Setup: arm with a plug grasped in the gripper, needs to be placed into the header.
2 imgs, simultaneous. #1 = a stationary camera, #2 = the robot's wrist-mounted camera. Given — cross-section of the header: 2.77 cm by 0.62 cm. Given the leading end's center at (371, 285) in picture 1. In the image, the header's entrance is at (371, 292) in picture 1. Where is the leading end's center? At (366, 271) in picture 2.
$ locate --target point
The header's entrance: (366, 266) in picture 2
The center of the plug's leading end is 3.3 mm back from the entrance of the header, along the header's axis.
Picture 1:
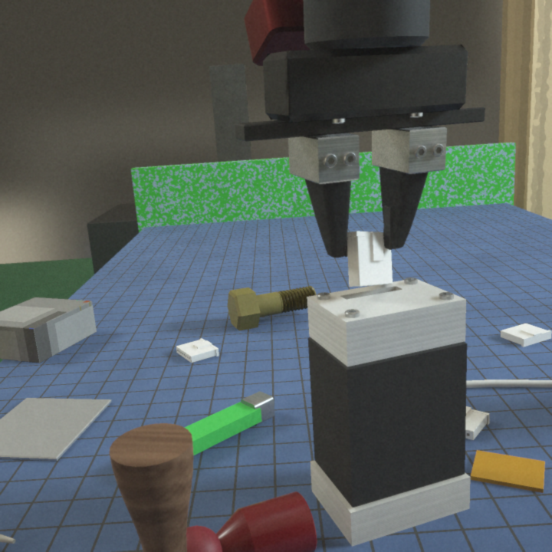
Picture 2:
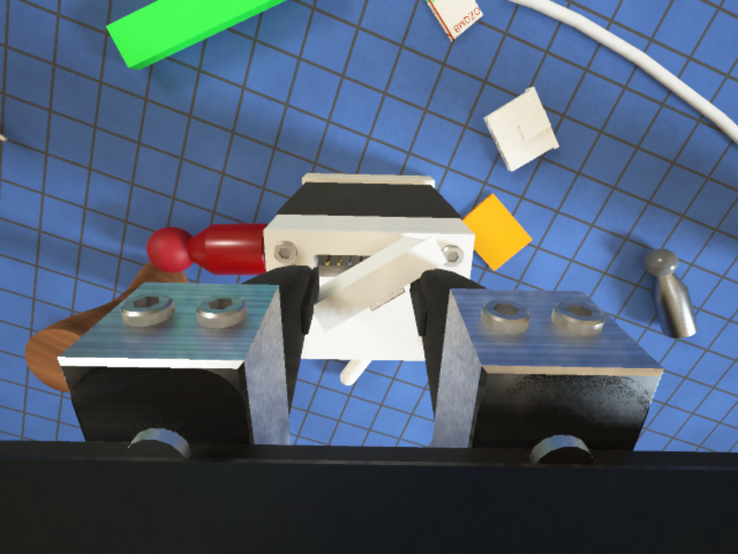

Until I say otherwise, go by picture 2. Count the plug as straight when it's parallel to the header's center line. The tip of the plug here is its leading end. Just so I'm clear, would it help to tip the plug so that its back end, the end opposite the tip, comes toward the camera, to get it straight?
No
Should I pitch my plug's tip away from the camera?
No.
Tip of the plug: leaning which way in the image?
Left
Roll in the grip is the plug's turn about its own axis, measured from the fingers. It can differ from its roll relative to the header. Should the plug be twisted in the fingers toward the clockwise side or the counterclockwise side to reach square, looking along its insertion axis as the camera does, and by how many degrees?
the clockwise side, 31 degrees
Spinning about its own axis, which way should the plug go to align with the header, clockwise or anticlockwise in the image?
It should go clockwise.
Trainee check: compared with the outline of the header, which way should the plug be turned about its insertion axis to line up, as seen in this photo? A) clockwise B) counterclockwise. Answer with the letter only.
A
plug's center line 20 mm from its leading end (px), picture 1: (369, 238)
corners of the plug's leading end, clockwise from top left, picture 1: (348, 286), (382, 284), (393, 283), (359, 286)
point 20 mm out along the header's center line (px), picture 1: (370, 247)
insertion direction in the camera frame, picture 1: [0.07, 0.96, 0.26]
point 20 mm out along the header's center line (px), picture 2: (366, 297)
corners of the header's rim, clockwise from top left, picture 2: (313, 254), (420, 256), (418, 278), (314, 276)
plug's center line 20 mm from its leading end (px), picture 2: (377, 282)
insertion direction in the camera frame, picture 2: [0.00, -0.36, 0.93]
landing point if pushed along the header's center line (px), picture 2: (366, 266)
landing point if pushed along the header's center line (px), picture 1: (371, 292)
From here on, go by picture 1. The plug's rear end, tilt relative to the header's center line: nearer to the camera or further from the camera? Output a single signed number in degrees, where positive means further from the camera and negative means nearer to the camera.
15
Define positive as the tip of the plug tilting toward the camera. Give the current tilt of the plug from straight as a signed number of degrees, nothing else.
15
